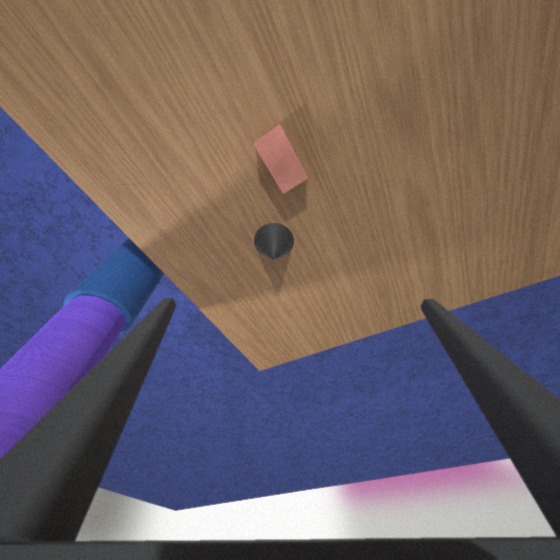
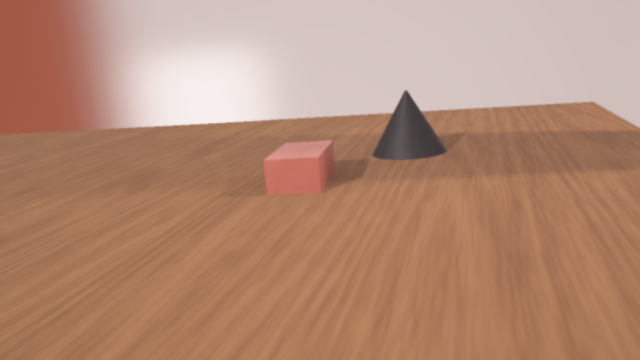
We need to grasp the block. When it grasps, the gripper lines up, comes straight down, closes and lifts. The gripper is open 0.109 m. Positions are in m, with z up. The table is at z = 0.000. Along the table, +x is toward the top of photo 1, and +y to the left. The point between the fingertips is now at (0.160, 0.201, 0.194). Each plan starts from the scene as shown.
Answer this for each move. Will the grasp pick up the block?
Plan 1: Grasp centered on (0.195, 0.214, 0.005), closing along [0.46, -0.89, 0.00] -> Yes.
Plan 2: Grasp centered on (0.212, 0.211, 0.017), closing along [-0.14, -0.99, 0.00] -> No.
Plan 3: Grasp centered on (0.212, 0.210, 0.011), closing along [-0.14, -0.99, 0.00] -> No.
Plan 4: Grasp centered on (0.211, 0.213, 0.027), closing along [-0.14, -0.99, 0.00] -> No.
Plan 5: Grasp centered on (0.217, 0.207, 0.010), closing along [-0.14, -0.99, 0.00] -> No.
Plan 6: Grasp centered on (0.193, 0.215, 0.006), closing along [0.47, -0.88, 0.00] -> Yes.
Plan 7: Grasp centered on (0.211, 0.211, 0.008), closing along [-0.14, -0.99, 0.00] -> No.
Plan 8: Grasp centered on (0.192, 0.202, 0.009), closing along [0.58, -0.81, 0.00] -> Yes.
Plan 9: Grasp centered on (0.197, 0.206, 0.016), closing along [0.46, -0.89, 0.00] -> Yes.
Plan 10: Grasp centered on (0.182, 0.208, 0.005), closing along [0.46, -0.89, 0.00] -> Yes.
